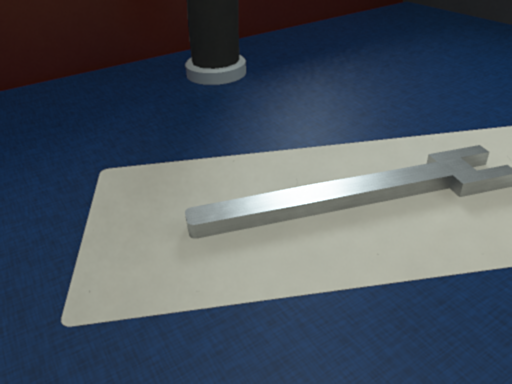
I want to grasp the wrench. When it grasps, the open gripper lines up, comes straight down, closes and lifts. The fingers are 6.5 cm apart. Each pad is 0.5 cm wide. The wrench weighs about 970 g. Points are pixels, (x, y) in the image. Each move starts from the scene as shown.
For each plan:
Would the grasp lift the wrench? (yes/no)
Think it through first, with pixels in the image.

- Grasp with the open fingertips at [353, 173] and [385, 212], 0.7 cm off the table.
Way in: clear.
The fingers overlap it by 0.8 cm from their tips.
Width at the pads: 2.4 cm
Once gripped, the pads press on it head-on.
Weight: about 970 g
Center of mass: [366, 189], 0.0 cm horizontally from the middle of where it's gripped
The pads can hold that.
Answer: yes

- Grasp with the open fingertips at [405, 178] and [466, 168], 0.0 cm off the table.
Way in: a finger hits the wrench at [468, 155].
Answer: no
